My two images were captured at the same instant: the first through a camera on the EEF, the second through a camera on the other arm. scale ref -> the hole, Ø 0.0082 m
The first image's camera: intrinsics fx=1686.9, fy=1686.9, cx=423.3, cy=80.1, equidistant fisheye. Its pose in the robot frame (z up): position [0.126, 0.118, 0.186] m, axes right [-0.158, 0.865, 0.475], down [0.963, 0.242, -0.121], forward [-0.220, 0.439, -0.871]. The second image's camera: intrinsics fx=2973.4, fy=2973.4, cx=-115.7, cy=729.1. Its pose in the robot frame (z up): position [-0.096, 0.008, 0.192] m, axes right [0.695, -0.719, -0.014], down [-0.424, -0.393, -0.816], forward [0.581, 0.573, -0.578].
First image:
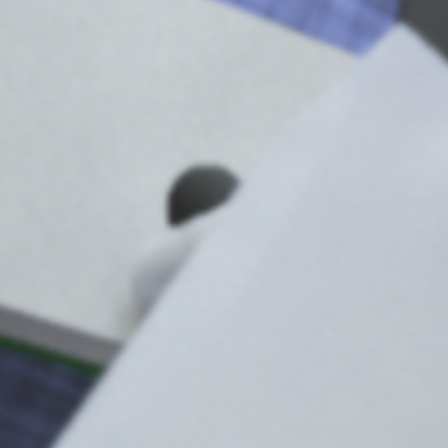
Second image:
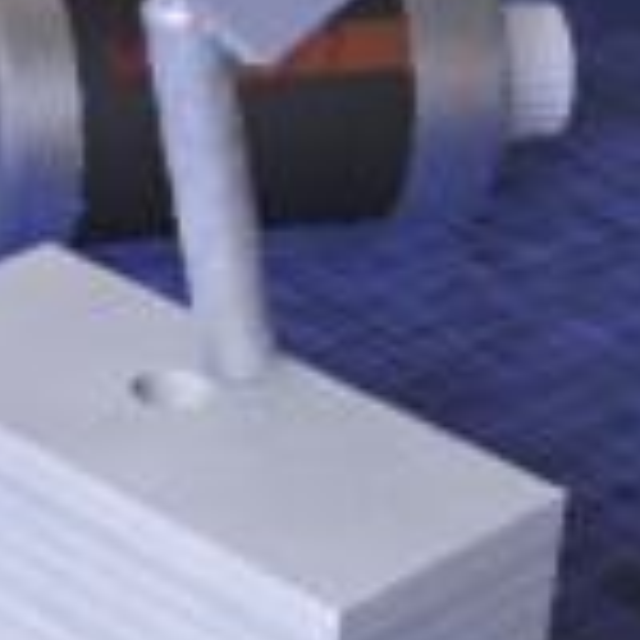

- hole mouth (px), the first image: [208, 209]
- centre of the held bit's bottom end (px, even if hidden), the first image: [165, 282]
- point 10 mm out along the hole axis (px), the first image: [252, 203]
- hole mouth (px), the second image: [171, 389]
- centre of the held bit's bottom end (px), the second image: [241, 366]
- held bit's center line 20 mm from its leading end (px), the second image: [213, 191]
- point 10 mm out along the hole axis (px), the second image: [176, 297]
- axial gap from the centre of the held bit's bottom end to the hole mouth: 0.8 mm
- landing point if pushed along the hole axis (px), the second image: [240, 373]
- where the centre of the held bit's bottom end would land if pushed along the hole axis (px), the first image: [162, 282]
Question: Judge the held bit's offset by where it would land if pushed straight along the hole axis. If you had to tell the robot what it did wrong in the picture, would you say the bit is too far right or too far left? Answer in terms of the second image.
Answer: I'd say it's too far right.
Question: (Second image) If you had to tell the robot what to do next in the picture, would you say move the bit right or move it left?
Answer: I'd say move it left.
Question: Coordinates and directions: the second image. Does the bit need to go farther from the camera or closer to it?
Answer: Closer to the camera, by 3.8 mm.
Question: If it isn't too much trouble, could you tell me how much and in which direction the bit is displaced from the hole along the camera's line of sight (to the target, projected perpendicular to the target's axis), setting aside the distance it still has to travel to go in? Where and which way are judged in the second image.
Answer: 3.8 mm away from the camera
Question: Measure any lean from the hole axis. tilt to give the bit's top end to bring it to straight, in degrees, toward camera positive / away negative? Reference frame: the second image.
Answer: -6°
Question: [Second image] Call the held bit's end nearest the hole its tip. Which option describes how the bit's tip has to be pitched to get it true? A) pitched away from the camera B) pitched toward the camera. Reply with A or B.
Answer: B
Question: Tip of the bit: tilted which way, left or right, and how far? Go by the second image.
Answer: 11° to the right
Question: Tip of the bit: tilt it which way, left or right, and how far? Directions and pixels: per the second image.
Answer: 11° to the left
